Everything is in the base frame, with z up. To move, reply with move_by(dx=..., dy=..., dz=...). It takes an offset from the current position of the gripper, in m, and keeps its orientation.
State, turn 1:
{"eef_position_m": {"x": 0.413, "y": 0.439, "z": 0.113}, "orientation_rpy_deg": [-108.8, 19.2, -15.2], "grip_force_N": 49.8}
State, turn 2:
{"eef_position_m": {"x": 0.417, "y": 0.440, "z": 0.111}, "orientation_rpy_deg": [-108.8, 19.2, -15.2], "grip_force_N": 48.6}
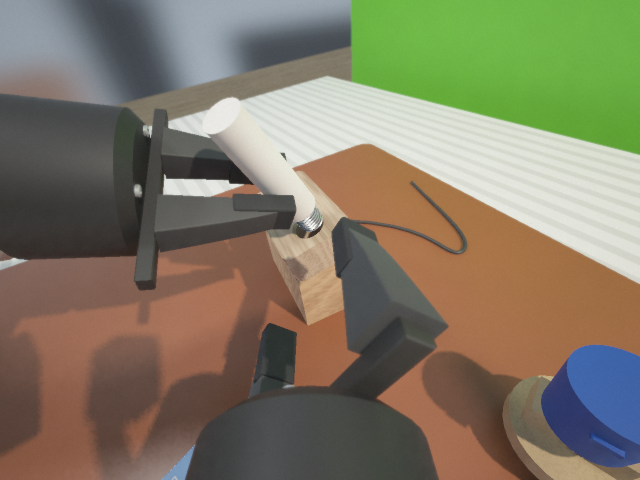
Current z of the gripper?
0.111

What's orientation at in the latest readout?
[-108.8, 19.2, -15.2]

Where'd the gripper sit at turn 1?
{"x": 0.413, "y": 0.439, "z": 0.113}
